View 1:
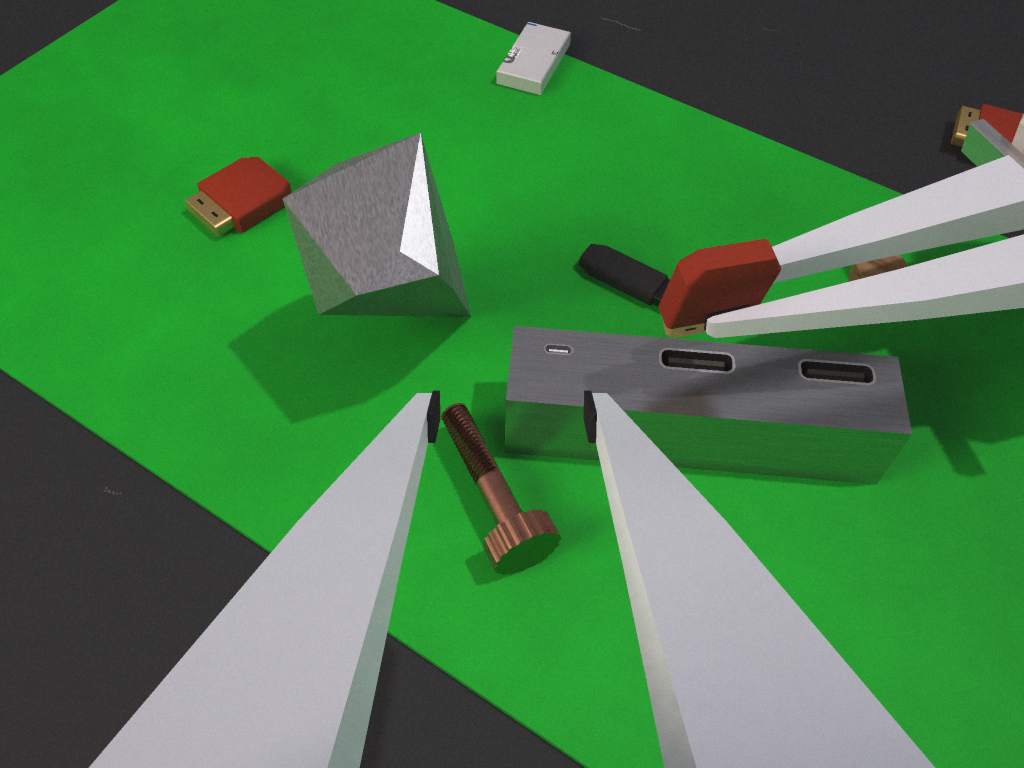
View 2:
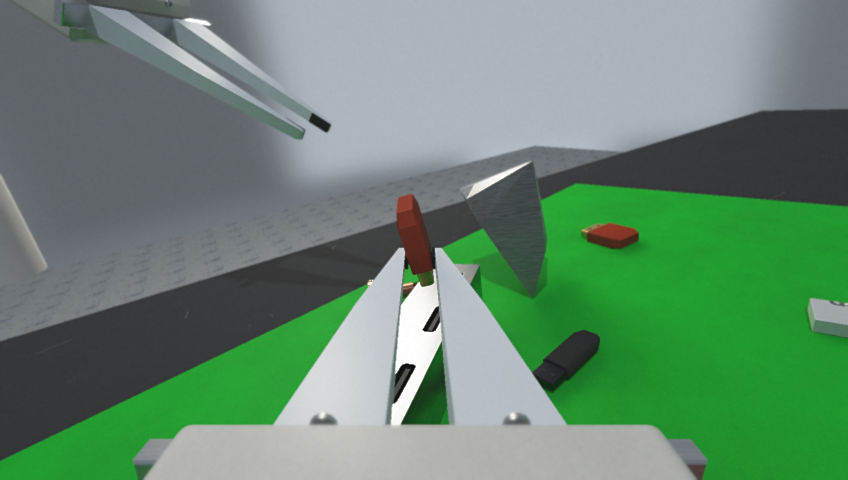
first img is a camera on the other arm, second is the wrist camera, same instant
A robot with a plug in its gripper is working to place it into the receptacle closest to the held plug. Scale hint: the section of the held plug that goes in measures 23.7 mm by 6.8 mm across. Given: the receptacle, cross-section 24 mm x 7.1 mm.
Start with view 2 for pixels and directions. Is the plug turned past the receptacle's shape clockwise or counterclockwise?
counterclockwise
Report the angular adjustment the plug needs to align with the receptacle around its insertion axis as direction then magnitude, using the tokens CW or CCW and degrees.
CW 20
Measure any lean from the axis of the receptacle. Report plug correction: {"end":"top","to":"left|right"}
{"end":"top","to":"right"}
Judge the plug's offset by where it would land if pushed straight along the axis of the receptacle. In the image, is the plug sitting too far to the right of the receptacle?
No
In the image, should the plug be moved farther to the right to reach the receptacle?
Yes
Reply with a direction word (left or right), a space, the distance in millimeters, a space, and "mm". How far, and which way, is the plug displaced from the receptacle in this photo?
left 1.1 mm
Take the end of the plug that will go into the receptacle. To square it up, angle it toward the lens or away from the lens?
Toward the lens
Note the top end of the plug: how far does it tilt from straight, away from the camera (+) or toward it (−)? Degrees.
-3°
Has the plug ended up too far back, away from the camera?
Yes
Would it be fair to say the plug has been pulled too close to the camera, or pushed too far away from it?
pushed
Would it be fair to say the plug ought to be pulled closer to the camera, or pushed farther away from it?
pulled
